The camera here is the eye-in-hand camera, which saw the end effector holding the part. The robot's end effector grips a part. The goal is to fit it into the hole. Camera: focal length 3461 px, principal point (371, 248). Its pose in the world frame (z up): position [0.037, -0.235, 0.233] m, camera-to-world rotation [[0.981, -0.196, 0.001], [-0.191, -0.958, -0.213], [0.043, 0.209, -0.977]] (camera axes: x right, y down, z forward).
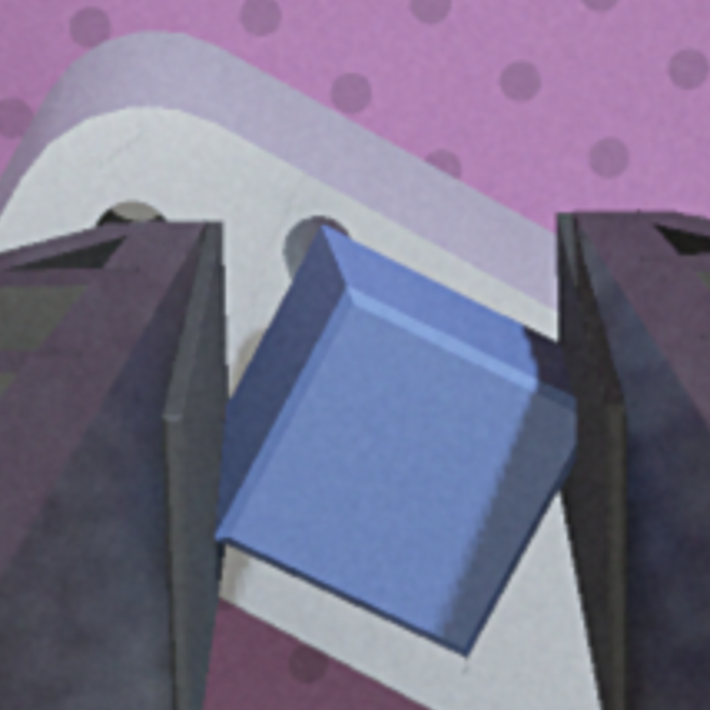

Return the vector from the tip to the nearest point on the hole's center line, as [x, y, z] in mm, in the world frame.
[-10.8, 1.5, 0.0]
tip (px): (318, 250)
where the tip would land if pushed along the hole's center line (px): (315, 229)
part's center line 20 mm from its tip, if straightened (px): (328, 330)
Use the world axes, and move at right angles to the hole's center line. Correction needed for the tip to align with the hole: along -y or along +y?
+y
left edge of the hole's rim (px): (91, 241)
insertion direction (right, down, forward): [-0.04, -0.21, 0.98]
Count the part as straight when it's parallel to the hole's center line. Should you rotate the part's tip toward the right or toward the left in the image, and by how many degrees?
Toward the right, 3°
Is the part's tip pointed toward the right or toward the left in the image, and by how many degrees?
Toward the left, 3°
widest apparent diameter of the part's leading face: 71 px
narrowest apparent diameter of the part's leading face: 69 px
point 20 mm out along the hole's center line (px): (123, 317)
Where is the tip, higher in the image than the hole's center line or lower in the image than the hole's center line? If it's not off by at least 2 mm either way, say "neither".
neither
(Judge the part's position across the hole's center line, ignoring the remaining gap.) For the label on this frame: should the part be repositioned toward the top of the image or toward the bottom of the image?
Bottom
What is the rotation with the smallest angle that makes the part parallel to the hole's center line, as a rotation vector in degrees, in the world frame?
[-1, -3, 0]
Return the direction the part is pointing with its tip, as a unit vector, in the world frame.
[-0.05, 0.01, -1.00]
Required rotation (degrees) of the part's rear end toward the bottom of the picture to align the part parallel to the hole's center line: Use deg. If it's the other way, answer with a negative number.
0
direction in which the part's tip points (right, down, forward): [-0.10, -0.21, 0.97]
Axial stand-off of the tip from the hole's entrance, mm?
Can't tell exactly from nearly end-on: roughly 1 to 23 mm. A look from the side would help.
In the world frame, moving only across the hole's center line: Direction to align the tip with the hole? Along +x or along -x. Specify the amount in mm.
-x, 10.8 mm
